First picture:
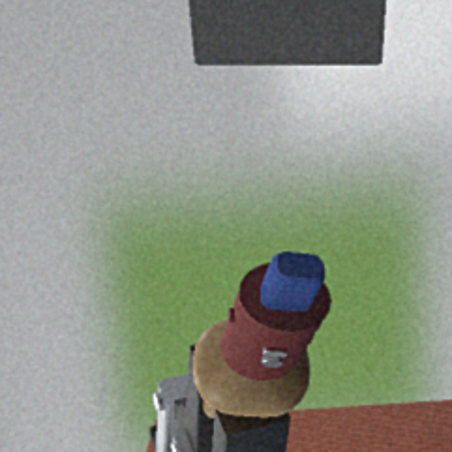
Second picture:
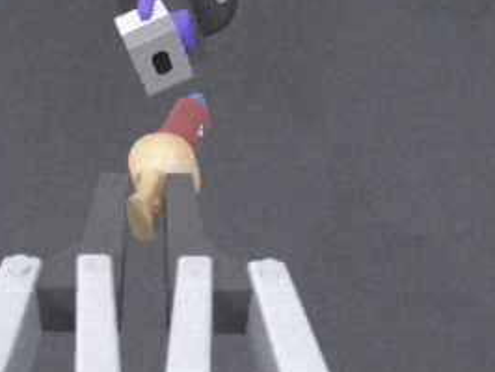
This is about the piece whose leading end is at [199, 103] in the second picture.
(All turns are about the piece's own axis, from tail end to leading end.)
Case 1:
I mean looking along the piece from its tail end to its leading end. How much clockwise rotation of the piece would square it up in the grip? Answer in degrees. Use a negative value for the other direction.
17

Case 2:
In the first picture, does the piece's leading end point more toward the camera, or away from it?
toward
